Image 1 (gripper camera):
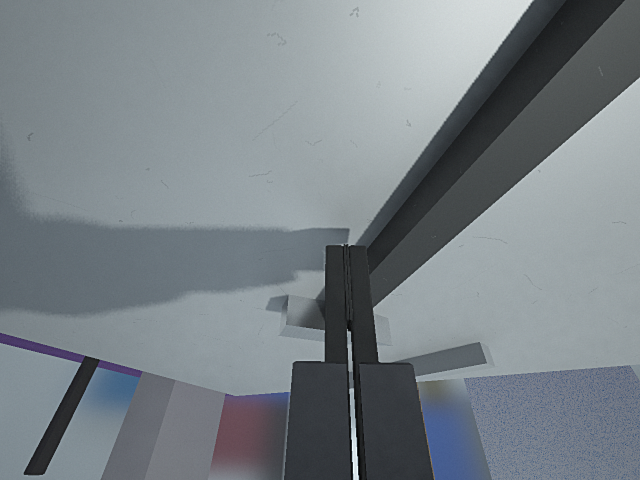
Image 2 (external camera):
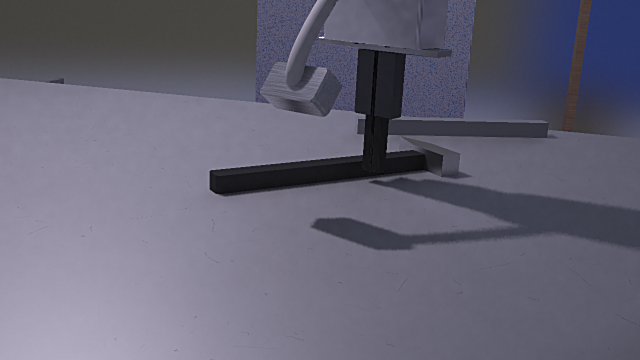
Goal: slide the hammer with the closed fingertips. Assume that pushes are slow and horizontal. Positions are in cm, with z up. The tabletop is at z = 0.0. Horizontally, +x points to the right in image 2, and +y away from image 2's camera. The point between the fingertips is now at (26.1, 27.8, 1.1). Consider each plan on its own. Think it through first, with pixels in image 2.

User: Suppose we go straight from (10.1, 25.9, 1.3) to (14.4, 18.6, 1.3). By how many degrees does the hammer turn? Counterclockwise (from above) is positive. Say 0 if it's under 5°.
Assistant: Center of mass: (414, 158)
Path: (200, 166) to (238, 191)
Looking along the push, its line passes 21.6 cm right of the center of mass.
Pushing on the right turns it counterclockwise.
Answer: 16

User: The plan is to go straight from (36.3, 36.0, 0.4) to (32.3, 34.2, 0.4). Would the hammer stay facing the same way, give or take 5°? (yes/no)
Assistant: Center of mass: (414, 158)
Path: (463, 161) to (428, 163)
Looking along the push, its line passes 0.2 cm right of the center of mass.
That leaves almost no lever to turn it.
Answer: yes

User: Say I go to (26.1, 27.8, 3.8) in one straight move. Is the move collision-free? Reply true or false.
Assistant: Path of the gripper's tip: (373, 170) to (375, 142)
Height above the table: 1.1 cm to 3.8 cm
Nothing is in the way.
Answer: true
